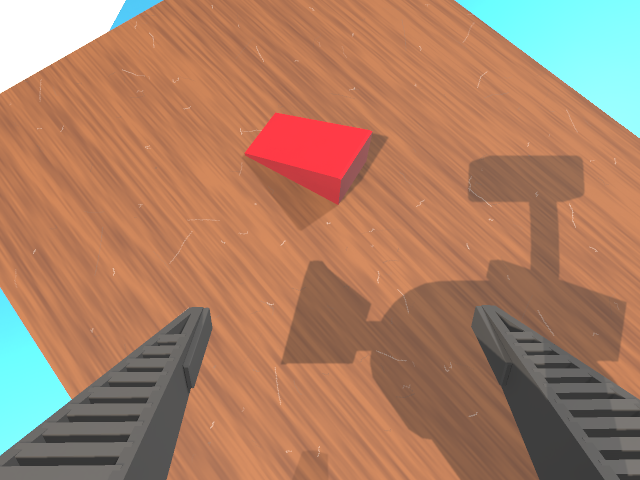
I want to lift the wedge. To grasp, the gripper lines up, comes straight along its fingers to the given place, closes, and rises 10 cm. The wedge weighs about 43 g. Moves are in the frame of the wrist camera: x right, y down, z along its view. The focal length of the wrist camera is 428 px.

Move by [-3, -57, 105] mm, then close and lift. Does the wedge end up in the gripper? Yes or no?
No

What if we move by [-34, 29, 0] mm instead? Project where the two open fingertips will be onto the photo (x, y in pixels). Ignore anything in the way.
[118, 396] and [380, 394]

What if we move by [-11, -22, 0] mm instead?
[181, 258] and [443, 257]

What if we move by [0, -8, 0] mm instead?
[211, 295] and [472, 293]

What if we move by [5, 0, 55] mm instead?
[250, 297] and [443, 296]
